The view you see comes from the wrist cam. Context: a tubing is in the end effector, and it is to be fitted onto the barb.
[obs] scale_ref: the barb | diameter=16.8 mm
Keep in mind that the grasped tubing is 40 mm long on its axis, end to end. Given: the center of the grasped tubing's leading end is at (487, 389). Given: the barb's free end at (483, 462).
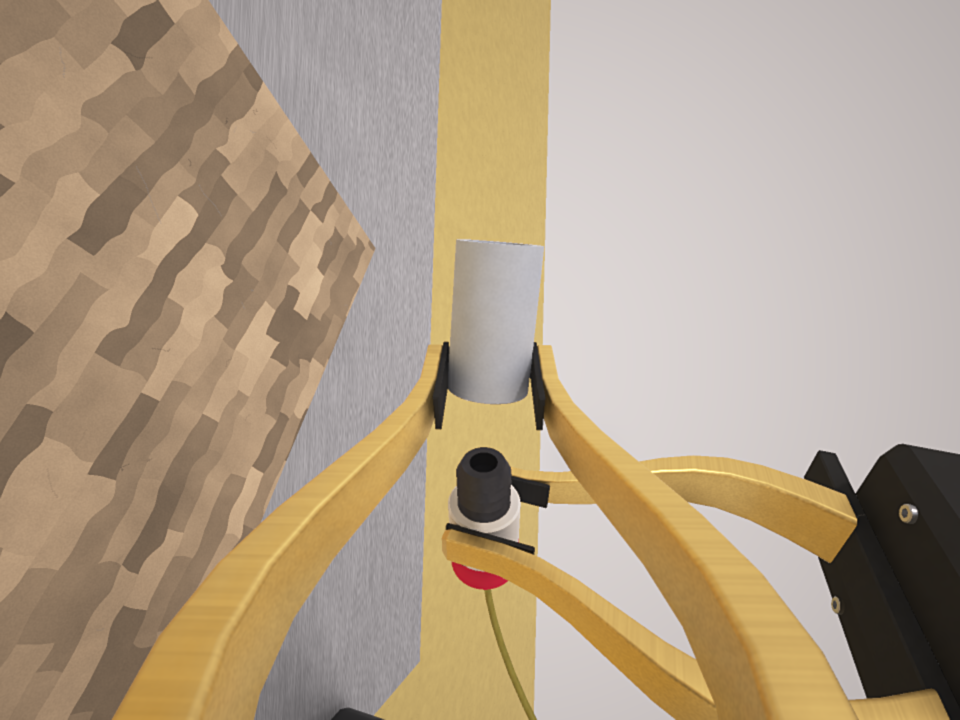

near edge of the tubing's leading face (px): (488, 404)
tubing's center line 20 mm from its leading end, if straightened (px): (487, 326)
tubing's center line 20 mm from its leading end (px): (493, 320)
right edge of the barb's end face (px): (505, 462)
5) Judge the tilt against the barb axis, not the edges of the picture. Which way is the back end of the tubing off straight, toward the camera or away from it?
Away from the camera, by 16°.
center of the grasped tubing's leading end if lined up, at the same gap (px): (483, 403)
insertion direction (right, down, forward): [0.01, 0.85, 0.53]
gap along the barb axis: 21.6 mm
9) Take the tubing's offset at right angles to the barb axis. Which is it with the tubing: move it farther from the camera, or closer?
Move it closer to the camera, 6.5 mm.
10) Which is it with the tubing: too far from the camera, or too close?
Too far from the camera, 6.5 mm.
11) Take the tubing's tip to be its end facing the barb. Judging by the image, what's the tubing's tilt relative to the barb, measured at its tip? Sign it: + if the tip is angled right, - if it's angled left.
-5°
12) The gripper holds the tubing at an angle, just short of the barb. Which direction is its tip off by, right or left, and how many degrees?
Left, 5 degrees
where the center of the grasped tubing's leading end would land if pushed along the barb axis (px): (487, 446)
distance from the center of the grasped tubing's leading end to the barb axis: 6.7 mm
